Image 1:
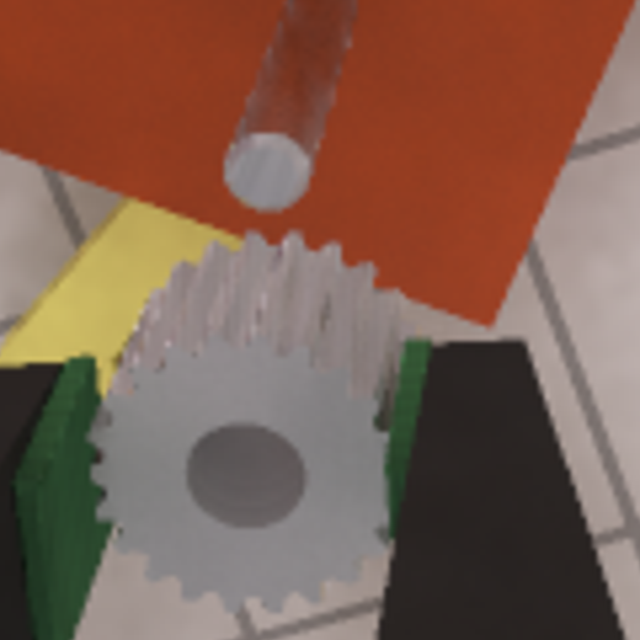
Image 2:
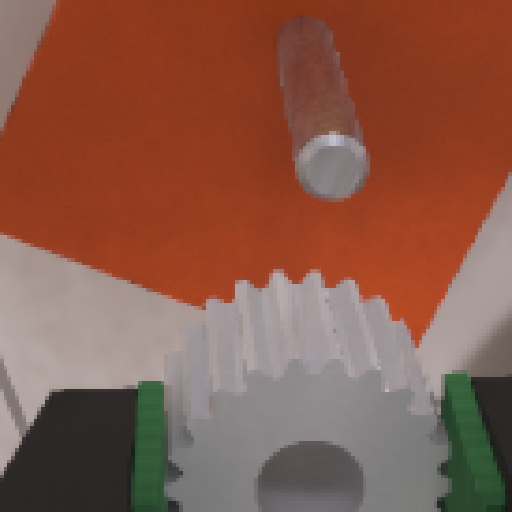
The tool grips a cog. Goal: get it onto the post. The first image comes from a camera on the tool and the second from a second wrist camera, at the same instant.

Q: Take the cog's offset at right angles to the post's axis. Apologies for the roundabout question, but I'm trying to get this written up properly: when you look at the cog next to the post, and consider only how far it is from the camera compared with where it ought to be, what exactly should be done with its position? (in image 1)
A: Move it farther from the camera

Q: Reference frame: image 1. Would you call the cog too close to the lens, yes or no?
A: Yes

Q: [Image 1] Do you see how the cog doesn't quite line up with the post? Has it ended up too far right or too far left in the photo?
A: It's ended up too far right.

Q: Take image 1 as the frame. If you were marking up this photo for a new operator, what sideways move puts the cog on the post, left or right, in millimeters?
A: Left, 6.4 mm

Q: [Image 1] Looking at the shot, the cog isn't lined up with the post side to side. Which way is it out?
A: Right
